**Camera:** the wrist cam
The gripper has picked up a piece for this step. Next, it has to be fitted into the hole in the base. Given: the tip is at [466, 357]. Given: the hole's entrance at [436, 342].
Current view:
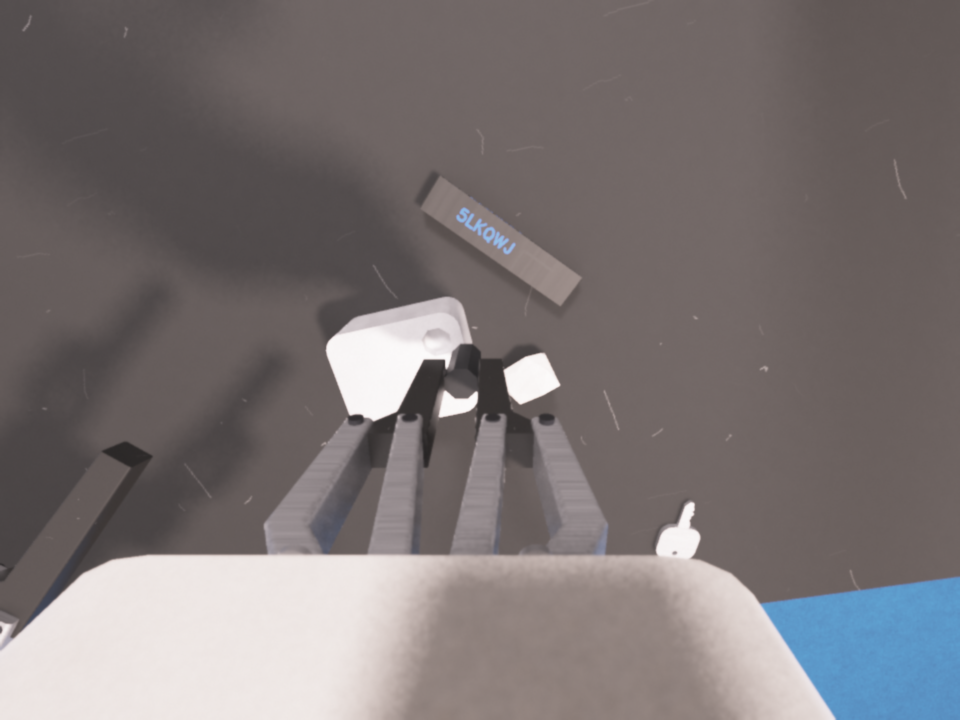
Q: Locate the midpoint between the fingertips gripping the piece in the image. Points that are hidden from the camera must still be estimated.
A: [462, 371]

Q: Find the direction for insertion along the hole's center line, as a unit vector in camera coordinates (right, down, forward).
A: [0.01, -0.35, 0.94]

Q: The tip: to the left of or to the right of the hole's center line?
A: right

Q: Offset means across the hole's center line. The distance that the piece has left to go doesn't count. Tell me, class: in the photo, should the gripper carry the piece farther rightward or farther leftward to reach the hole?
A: It should carry it farther leftward.

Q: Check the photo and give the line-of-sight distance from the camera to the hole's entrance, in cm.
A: 21.1 cm

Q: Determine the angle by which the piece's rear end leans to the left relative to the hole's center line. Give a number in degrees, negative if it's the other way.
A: +1

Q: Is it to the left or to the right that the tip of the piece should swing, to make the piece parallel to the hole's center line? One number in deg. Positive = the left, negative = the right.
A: +1

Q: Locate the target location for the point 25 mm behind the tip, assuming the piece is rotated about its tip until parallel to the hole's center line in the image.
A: [463, 379]

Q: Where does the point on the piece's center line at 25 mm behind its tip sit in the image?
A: [461, 381]

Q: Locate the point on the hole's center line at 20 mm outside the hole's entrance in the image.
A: [431, 357]

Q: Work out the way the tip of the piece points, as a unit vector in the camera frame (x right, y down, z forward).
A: [0.03, -0.38, 0.93]

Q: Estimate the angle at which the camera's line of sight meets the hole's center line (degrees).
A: 20°

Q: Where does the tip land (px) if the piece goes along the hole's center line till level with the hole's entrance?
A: [467, 348]

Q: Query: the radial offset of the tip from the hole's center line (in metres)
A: 0.0146 m
